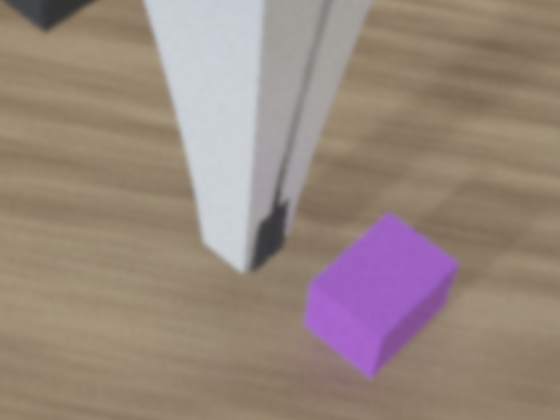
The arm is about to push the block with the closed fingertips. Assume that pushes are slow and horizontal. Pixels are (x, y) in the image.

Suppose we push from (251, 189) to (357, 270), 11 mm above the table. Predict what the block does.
It slides along with almost no turn.
